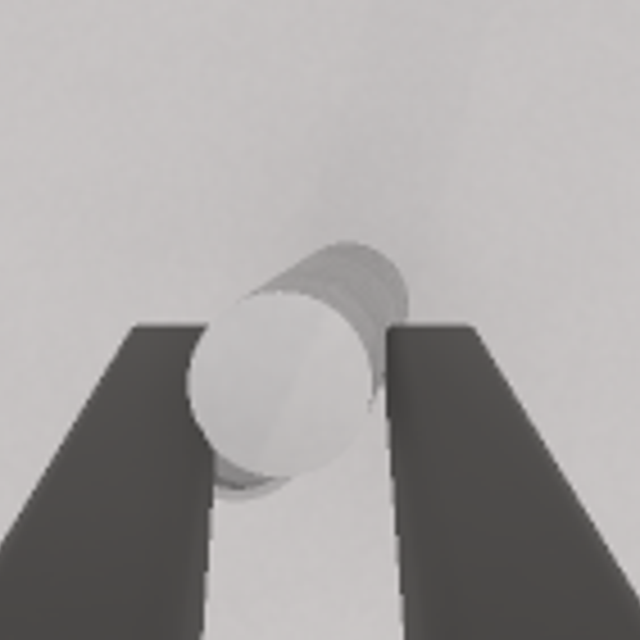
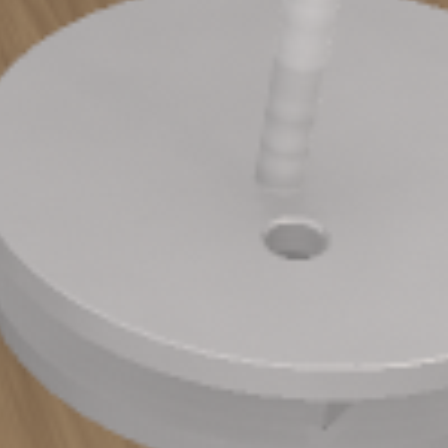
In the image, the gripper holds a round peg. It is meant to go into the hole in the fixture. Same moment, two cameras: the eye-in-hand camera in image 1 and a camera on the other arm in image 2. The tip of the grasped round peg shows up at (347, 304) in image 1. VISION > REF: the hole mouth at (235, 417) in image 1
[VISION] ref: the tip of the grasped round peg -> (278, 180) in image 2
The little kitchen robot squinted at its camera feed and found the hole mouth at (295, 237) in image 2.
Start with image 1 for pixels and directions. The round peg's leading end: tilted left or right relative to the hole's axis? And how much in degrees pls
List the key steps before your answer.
Leading end at (347, 304)
50 mm back along its center line: (293, 368)
If it were straight, that would be at (215, 311)
The difference has a component of 76.8 px right
At about 22.16 px/mm, that's 76.8 / 22.16 = 3.5 mm
Its back end leans asin(3.5 / 50) = 4° that way, so its leading end points left
=> left, 4°

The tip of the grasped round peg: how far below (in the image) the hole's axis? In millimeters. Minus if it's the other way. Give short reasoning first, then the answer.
Leading end at (347, 304), hole at (235, 417)
Gap along the axis ≈ 3.1 mm
Pushed straight in, it lands at (353, 304)
Its miss has a component of 114.2 px up in the image
Scale that way ≈ 15.83 px/mm
Offset = 114.2 / 15.83 = 7.2 mm
=> -7.2

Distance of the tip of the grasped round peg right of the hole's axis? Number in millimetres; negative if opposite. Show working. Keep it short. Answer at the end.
Leading end at (347, 304), hole at (235, 417)
Gap along the axis ≈ 3.1 mm
Pushed straight in, it lands at (353, 304)
Its miss has a component of 118.0 px right
Scale that way ≈ 15.54 px/mm
Offset = 118.0 / 15.54 = 7.6 mm
=> 7.6

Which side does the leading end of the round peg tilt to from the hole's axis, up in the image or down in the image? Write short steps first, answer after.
Leading end at (347, 304)
50 mm back along its center line: (293, 368)
If it were straight, that would be at (215, 311)
The difference has a component of 56.8 px down in the image
At about 22.6 px/mm, that's 56.8 / 22.6 = 2.5 mm
Its back end leans asin(2.5 / 50) = 3° that way, so its leading end points up in the image
=> up

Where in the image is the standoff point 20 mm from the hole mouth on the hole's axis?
(179, 434)

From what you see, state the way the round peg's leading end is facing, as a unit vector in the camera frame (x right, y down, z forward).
[0.07, 0.06, 1.00]

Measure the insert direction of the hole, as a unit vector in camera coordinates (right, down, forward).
[0.14, 0.11, 0.98]

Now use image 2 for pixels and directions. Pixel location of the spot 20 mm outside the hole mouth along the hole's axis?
(307, 124)

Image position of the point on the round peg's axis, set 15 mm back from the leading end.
(294, 94)

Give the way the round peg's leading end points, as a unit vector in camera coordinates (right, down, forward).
[-0.13, 0.71, 0.69]

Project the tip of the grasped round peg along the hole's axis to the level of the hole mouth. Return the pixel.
(277, 196)
